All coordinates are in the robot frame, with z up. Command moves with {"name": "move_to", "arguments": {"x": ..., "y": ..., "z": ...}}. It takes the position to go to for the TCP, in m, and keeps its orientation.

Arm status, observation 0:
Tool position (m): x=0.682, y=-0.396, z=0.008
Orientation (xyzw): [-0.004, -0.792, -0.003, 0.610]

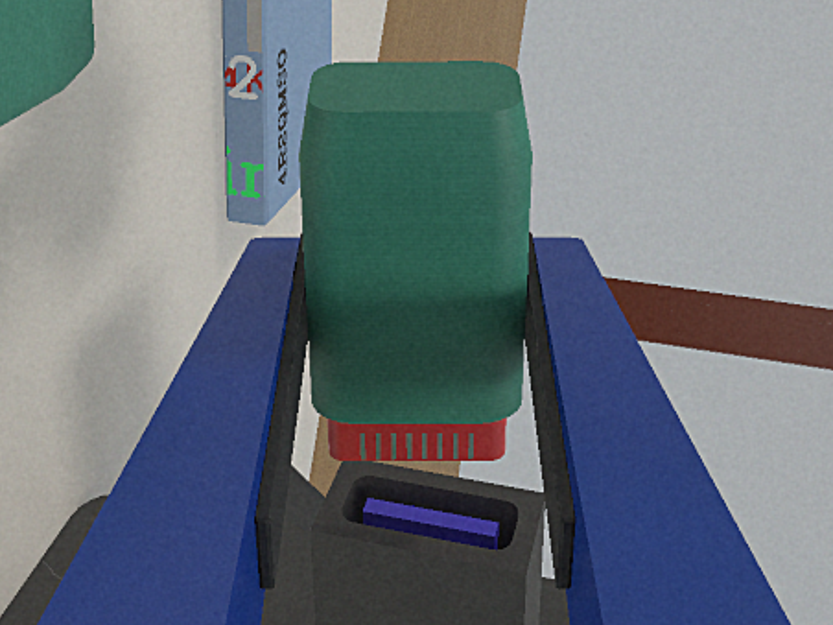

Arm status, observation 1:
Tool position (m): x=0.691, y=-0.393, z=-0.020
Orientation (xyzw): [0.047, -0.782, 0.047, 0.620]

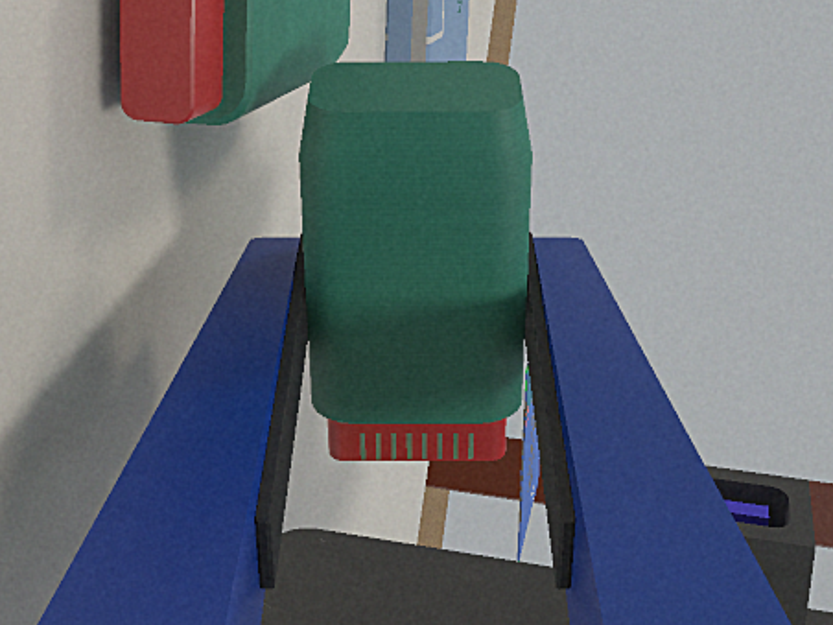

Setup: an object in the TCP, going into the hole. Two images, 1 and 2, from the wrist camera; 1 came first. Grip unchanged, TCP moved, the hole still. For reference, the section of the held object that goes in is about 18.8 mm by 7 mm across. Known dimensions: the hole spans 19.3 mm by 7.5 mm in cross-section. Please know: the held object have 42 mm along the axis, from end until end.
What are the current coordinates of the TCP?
x=0.691, y=-0.393, z=-0.020
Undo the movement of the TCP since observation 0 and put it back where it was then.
{"name": "move_to", "arguments": {"x": 0.682, "y": -0.396, "z": 0.008}}
